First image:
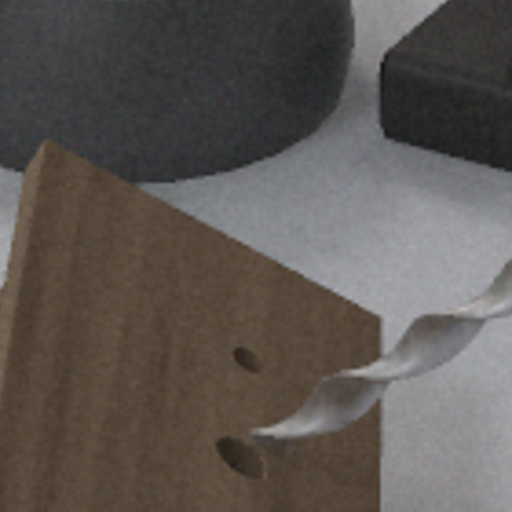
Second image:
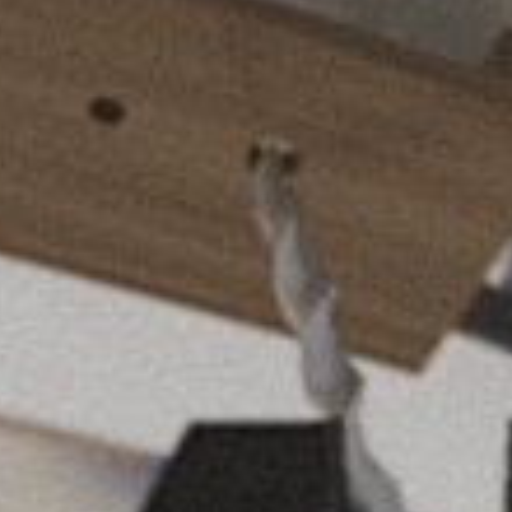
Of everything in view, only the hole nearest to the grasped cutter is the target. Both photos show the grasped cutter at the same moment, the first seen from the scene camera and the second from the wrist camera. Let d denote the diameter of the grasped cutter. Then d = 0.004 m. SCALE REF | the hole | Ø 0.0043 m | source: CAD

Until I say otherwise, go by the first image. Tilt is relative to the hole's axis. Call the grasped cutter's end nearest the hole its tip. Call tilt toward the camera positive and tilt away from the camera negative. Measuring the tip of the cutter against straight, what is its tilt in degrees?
-9°
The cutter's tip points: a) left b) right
a
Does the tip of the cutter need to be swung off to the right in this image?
Yes.
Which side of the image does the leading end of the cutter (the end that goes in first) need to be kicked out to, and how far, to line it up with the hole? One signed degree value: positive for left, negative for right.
-17°
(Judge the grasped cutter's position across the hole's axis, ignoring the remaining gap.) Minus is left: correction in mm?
-1.1 mm
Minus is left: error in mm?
1.1 mm
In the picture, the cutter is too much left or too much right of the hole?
Too much right
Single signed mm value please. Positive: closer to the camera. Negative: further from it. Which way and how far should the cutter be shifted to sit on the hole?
0.8
